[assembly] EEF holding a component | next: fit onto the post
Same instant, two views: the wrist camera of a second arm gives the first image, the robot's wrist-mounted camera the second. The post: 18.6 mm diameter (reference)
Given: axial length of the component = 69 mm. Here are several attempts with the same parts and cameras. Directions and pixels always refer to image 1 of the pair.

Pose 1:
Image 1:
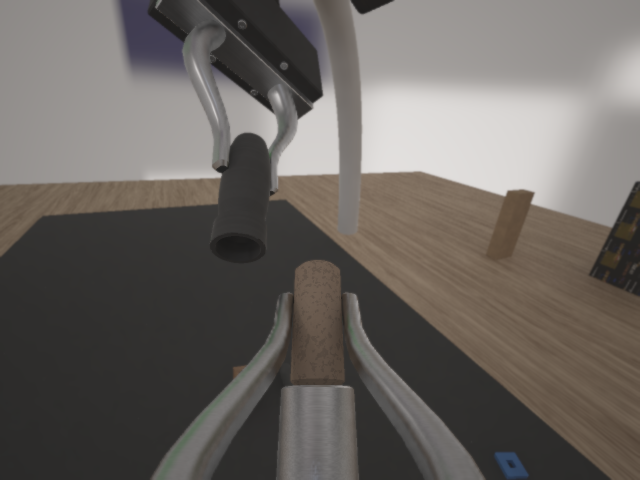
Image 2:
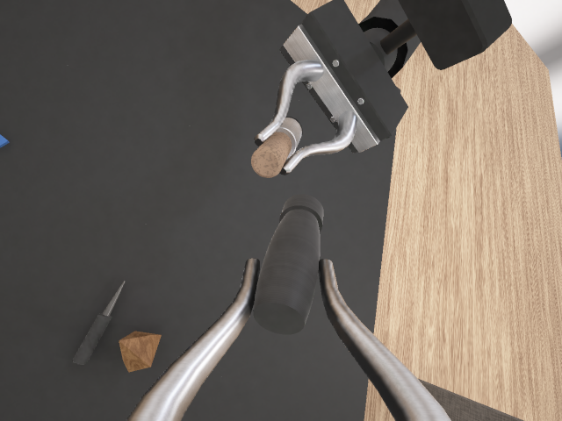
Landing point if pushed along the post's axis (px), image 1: (235, 265)

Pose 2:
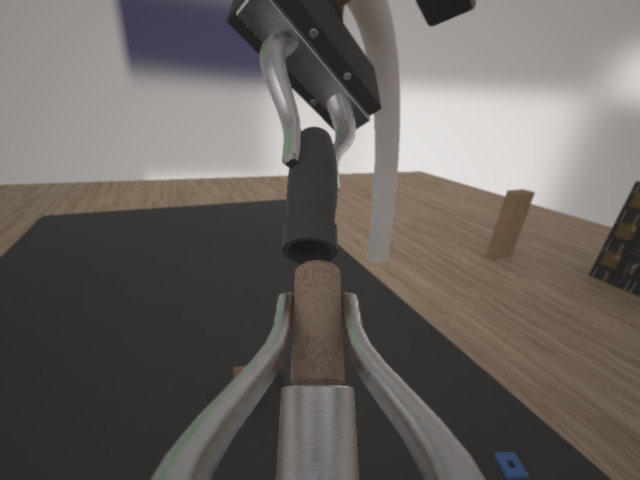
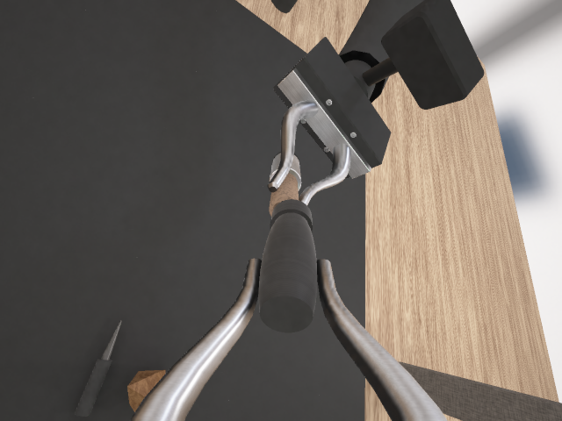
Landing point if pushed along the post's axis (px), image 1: (309, 264)

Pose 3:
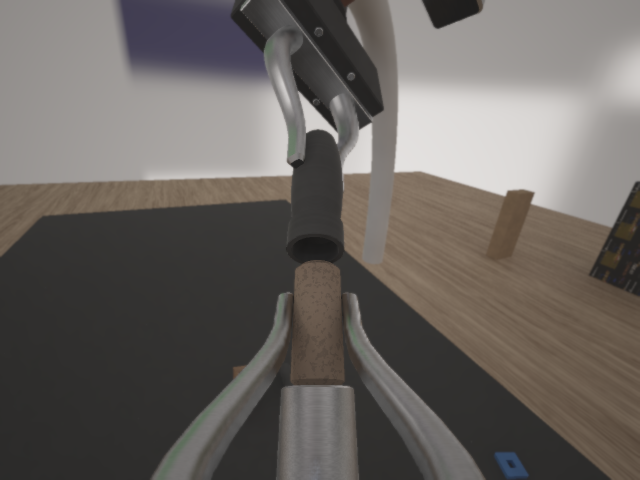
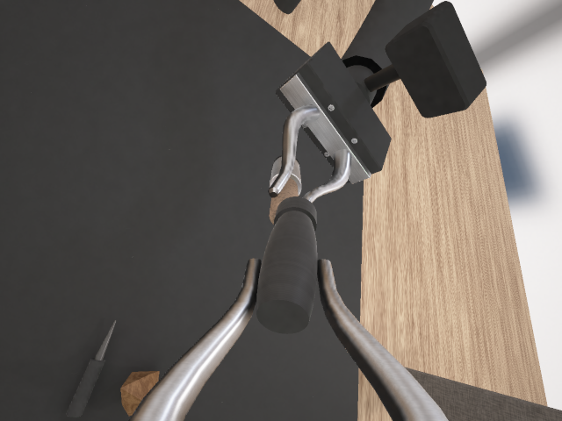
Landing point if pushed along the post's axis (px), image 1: (315, 258)
